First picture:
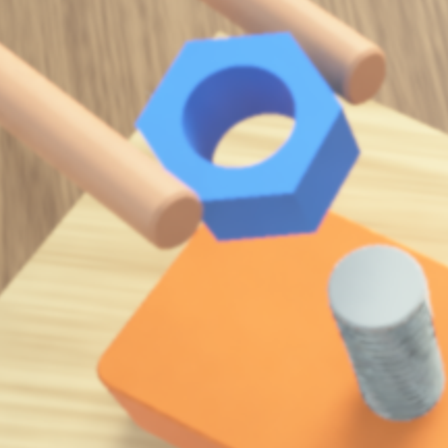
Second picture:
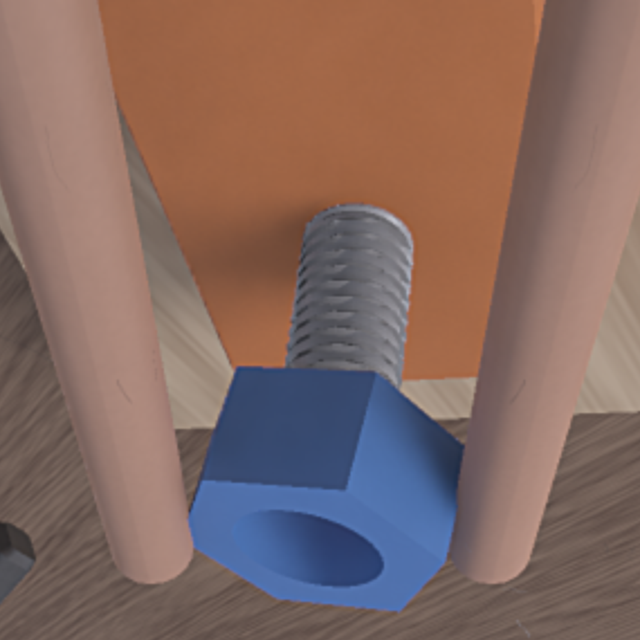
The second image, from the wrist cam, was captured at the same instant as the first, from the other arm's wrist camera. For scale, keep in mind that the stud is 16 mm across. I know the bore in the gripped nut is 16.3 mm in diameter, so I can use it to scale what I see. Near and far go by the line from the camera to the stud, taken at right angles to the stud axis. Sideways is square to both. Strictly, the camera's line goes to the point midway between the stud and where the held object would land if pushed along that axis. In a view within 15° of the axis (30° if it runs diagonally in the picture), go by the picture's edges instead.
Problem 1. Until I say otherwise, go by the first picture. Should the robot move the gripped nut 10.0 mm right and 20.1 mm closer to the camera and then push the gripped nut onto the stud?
Not yet. Swing the gripped nut's rear end 5° right and 6° farther from the camera, pivoting on its leading end. Then make that move, and slide it straight on.
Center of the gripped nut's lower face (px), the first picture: [266, 162]
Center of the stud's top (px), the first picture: [375, 285]
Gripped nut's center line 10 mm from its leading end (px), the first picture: [246, 128]
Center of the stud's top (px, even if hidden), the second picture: [331, 470]
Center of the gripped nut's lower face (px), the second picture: [337, 439]
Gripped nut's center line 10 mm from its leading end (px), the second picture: [315, 520]
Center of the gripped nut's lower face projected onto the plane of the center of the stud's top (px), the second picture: [346, 360]
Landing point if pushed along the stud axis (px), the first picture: [280, 201]
